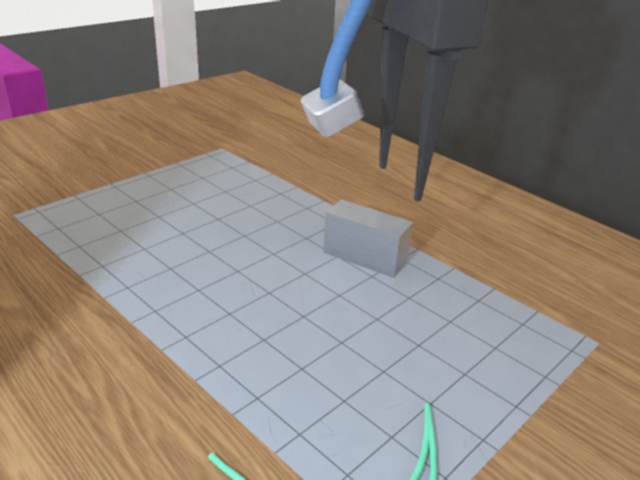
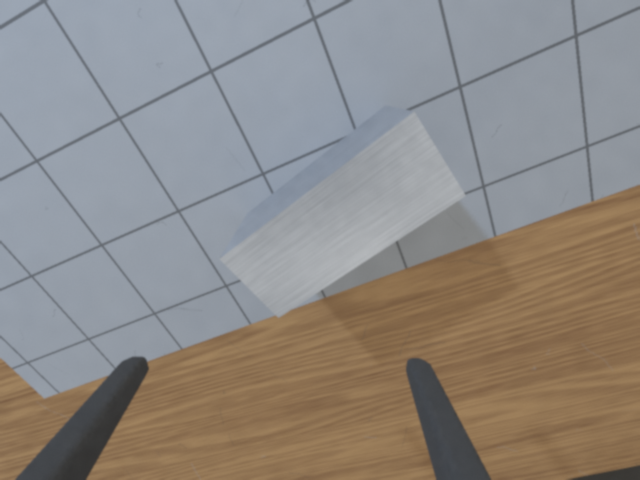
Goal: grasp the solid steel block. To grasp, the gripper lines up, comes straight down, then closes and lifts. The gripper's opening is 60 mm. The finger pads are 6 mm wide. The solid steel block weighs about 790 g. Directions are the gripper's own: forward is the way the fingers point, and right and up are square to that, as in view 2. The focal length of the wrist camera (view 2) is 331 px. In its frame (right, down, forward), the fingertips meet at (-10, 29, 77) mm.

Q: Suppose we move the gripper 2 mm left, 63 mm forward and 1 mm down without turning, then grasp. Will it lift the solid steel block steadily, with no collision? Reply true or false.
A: false
